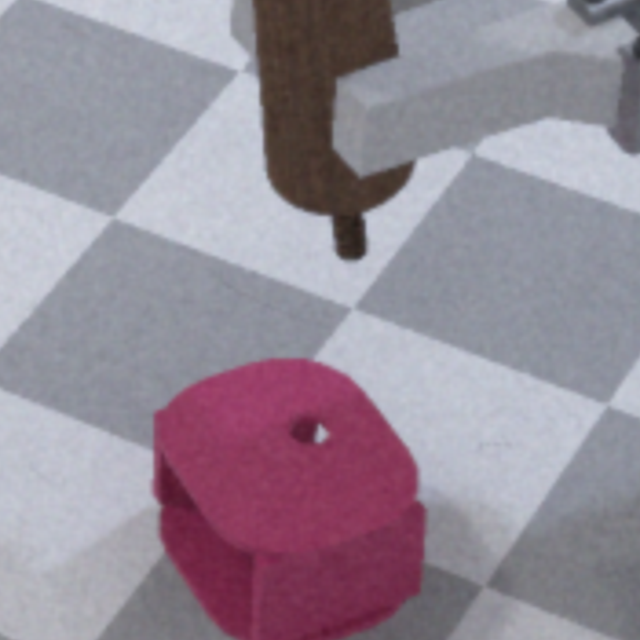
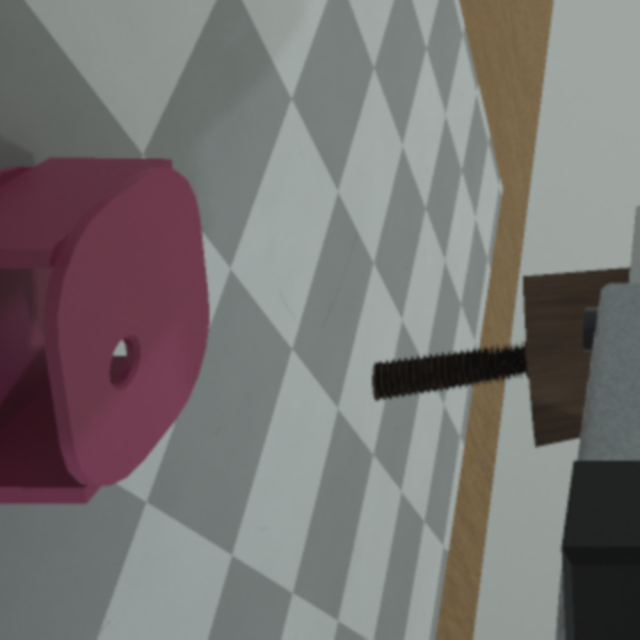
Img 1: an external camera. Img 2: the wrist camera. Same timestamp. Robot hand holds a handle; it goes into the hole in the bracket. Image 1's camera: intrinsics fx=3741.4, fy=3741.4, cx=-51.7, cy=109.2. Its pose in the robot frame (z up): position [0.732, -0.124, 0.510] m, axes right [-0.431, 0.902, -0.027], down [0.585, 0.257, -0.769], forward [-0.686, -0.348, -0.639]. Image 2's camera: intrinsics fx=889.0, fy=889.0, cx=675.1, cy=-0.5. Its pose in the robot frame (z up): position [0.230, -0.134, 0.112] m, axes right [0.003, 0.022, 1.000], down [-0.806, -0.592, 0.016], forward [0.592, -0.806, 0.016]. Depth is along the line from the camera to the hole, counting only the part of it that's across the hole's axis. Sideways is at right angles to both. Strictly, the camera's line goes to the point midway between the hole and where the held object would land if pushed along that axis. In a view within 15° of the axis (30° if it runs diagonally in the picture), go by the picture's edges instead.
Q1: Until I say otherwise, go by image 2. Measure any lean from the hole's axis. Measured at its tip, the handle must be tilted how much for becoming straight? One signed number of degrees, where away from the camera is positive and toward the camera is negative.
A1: +6°
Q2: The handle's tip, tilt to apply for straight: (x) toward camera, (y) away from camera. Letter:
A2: y
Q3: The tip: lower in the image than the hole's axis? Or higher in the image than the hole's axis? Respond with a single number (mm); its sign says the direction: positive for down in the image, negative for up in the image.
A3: 2.5
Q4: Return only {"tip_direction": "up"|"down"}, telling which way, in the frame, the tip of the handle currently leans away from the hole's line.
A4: {"tip_direction": "down"}
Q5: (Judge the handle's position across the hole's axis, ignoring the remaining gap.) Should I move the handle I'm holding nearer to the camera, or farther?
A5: I should move it farther.
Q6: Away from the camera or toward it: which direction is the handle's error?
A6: Toward the camera.
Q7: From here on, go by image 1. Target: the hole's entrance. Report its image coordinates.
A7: (308, 428)
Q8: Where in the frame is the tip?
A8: (351, 250)
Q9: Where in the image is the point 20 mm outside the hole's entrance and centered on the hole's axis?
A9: (312, 348)
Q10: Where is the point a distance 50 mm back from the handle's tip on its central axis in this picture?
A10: (327, 55)
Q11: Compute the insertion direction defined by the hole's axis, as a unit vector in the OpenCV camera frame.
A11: [0.03, 0.77, 0.64]
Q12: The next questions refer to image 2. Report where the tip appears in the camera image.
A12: (375, 381)
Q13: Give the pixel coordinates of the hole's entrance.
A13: (125, 362)
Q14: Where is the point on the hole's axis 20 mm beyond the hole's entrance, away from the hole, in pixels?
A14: (249, 363)
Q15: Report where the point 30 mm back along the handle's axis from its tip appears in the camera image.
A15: (567, 353)
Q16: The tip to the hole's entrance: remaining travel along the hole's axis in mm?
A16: 42.4 mm
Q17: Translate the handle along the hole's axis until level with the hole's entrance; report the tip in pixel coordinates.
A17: (101, 379)
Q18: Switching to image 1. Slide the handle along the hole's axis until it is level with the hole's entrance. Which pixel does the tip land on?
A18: (341, 422)
